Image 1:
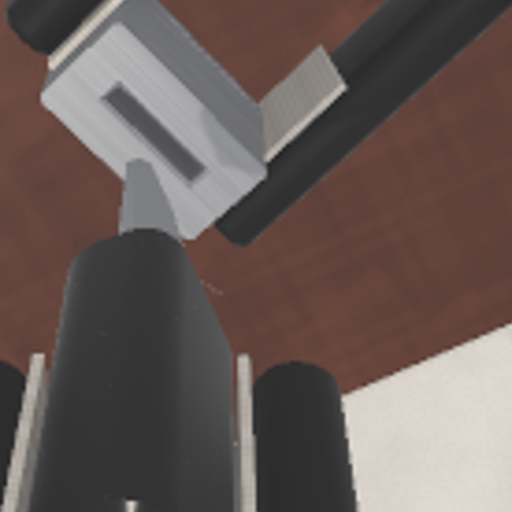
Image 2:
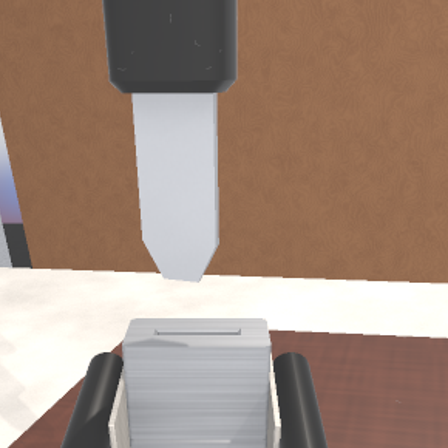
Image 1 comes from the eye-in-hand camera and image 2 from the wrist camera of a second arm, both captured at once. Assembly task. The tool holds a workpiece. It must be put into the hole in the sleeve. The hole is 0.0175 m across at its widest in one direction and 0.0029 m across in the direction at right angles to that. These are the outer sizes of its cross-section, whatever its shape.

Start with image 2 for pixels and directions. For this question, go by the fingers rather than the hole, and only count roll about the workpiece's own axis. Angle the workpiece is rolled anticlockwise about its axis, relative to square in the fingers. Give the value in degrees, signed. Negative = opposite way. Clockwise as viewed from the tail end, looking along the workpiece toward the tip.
23

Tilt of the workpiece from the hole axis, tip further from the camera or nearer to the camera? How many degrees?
0°

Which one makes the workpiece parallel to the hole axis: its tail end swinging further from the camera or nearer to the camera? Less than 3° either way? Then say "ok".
ok

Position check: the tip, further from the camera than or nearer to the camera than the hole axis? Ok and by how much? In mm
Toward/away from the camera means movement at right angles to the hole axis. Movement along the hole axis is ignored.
further, 1.8 mm

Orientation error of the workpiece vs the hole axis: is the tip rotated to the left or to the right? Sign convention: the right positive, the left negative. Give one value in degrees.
1

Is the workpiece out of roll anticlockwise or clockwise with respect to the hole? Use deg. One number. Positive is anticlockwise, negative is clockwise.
-21
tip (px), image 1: x=159, y=189
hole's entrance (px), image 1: x=155, y=136
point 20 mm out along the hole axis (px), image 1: x=148, y=191
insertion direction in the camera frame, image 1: [0.01, -0.54, 0.84]
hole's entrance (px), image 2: x=197, y=331
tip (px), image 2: x=181, y=279
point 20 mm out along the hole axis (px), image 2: x=195, y=238
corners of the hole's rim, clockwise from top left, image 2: x=157, y=329, x=237, y=329, x=238, y=334, x=156, y=334
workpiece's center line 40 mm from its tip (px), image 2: x=172, y=63
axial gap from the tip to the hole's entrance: 11.0 mm
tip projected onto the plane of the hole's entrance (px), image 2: x=183, y=328
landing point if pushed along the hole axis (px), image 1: x=162, y=158
